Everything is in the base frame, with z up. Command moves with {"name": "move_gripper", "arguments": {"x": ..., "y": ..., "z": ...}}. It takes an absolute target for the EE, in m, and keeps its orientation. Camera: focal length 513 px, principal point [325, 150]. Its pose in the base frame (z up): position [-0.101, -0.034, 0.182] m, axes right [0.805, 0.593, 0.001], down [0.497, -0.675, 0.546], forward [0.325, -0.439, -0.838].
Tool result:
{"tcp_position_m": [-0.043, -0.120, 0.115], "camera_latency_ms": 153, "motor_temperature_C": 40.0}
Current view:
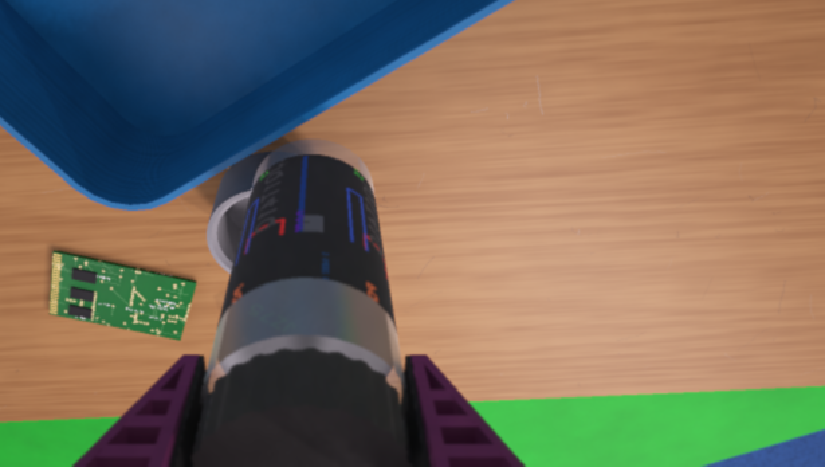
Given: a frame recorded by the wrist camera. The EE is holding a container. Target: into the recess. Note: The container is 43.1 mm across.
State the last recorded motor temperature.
40.0 C
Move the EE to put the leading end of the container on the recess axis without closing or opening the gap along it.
{"name": "move_gripper", "arguments": {"x": -0.037, "y": -0.156, "z": 0.115}}
